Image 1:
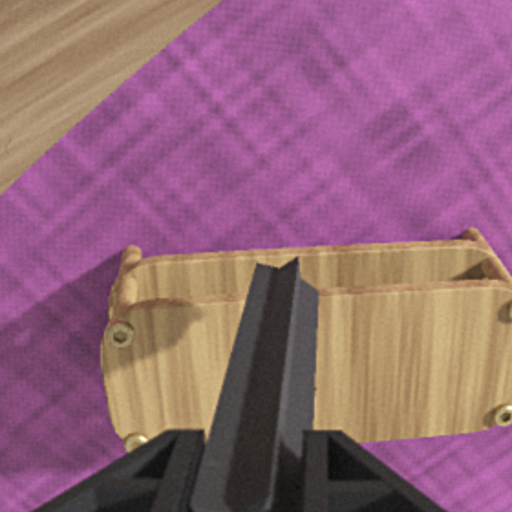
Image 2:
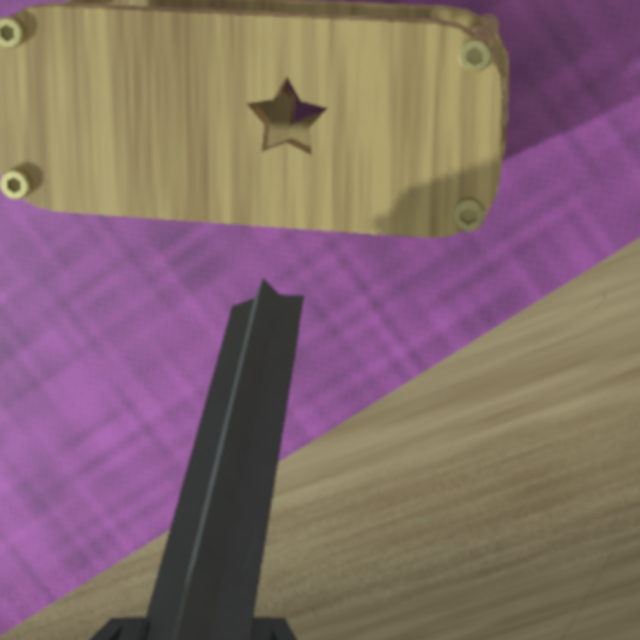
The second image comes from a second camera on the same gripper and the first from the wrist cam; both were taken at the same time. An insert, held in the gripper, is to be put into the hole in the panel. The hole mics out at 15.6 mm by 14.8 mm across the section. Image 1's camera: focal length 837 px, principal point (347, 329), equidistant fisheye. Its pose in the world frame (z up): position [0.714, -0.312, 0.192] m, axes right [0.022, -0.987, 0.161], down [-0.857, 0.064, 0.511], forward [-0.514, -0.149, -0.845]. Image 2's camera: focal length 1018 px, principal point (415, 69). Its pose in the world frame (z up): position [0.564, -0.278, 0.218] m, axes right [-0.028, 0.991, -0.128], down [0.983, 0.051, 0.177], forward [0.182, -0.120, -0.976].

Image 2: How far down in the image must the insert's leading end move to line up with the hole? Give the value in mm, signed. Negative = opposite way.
-31.6
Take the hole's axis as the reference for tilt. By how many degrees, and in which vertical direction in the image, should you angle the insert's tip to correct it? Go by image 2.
10° down
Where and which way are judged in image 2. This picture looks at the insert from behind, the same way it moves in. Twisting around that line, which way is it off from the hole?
Counterclockwise.
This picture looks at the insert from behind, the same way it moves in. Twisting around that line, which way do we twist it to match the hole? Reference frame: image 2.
Clockwise.
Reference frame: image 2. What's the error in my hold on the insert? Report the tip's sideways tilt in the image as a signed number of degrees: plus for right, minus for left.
-8°
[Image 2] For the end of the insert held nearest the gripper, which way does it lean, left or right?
right
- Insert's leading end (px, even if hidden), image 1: (283, 285)
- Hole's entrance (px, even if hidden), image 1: (283, 382)
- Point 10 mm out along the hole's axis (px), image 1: (287, 409)
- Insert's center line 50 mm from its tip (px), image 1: (263, 404)
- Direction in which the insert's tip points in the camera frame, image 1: [-0.02, -0.37, 0.93]
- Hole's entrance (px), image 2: (286, 119)
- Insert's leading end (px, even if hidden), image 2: (271, 308)
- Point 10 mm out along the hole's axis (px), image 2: (272, 131)
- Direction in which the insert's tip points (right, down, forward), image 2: [-0.01, -0.34, 0.94]
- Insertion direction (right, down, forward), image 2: [0.13, -0.18, 0.98]
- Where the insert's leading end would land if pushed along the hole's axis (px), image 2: (289, 280)
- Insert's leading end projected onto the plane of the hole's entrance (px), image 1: (277, 255)
